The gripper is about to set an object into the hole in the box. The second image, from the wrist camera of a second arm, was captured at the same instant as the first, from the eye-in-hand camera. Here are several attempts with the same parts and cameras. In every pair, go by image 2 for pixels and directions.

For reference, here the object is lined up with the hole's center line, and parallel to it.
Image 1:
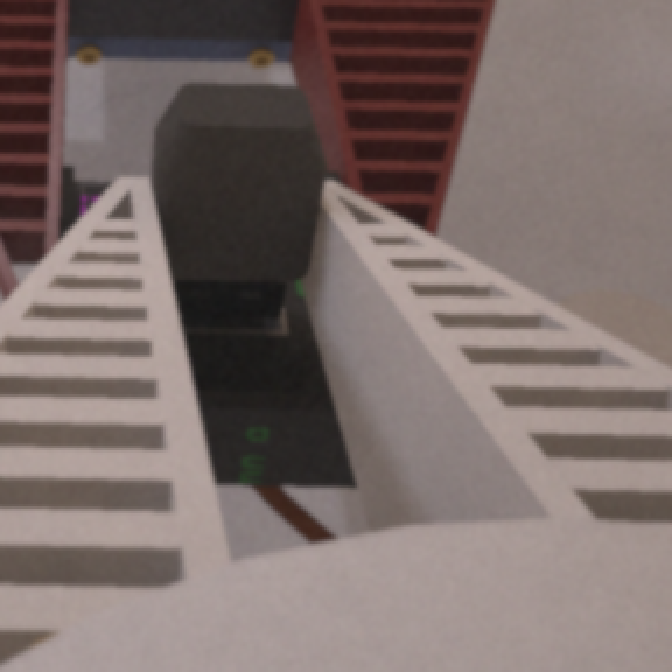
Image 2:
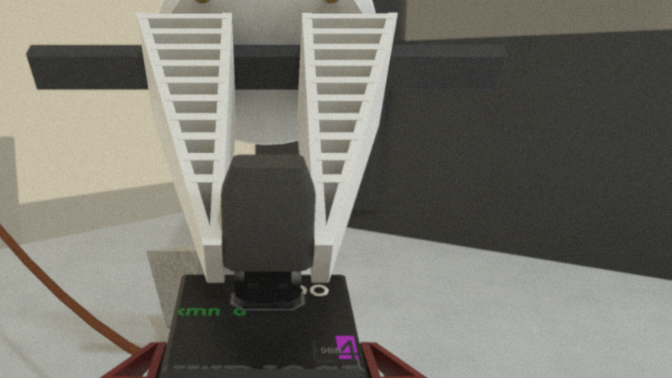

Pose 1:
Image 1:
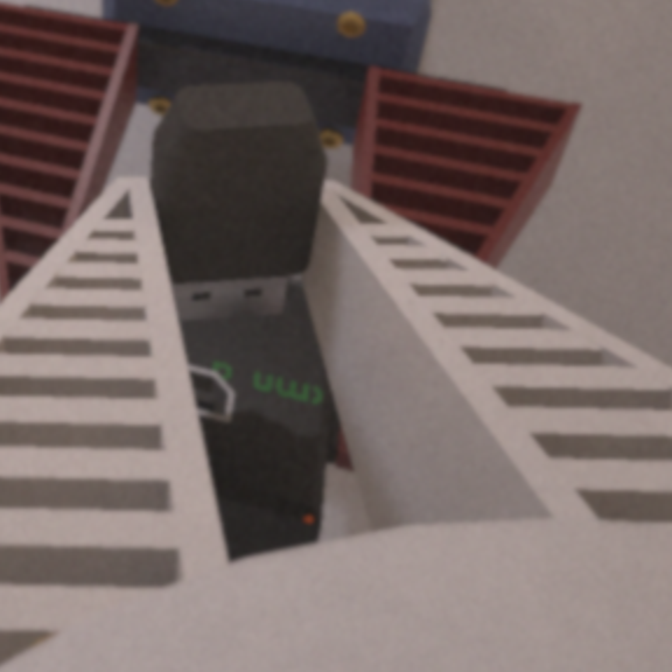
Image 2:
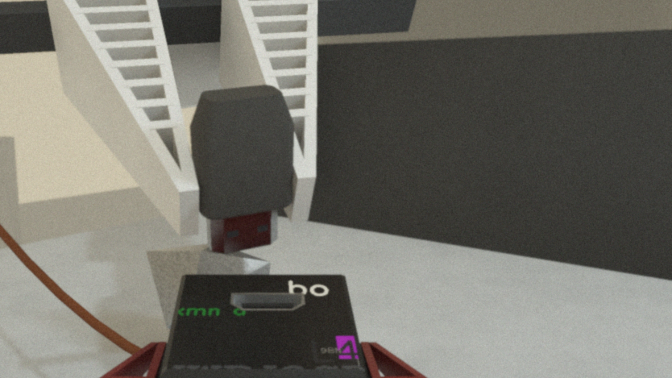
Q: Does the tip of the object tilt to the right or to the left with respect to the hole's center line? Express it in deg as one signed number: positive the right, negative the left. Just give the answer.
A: 0.0

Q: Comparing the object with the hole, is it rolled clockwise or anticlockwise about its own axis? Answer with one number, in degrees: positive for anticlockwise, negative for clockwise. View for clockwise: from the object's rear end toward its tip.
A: 21.3

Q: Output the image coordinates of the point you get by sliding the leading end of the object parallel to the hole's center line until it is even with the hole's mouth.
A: (245, 306)

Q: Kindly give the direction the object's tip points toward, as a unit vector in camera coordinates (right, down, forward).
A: [0.00, 0.88, 0.47]

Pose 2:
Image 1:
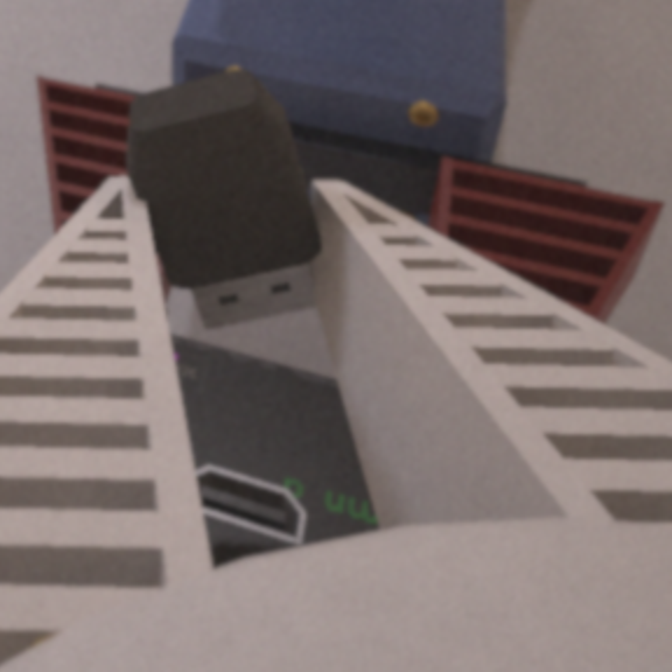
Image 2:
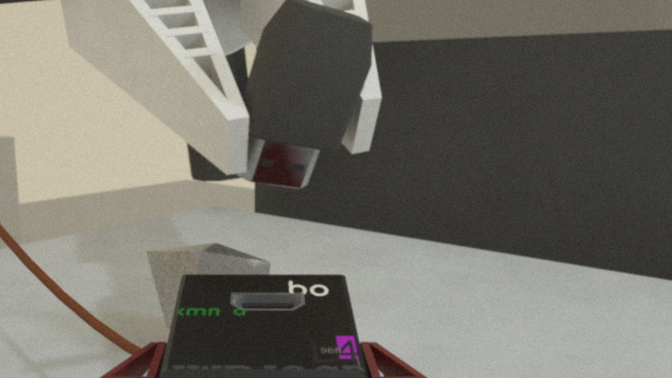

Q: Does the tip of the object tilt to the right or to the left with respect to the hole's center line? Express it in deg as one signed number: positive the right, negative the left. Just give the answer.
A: -17.3

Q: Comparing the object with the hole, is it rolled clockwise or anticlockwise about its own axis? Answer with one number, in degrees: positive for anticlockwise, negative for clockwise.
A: 18.4

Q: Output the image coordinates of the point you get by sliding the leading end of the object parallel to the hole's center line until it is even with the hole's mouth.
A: (271, 317)

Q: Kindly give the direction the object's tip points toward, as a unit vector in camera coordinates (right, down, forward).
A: [-0.30, 0.84, 0.45]
